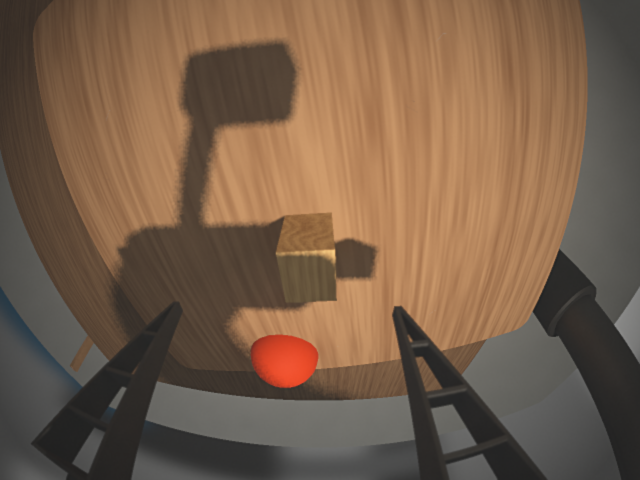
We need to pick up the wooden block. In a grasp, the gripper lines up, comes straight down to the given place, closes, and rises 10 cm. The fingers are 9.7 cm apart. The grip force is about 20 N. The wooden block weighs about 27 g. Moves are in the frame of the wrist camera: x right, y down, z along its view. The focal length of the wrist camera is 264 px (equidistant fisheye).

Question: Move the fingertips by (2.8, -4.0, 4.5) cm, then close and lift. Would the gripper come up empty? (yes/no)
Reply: yes

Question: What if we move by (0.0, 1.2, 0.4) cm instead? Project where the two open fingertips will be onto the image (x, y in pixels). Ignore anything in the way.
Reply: (187, 327) and (388, 332)

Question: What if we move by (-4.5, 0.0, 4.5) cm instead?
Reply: (157, 285) and (297, 291)
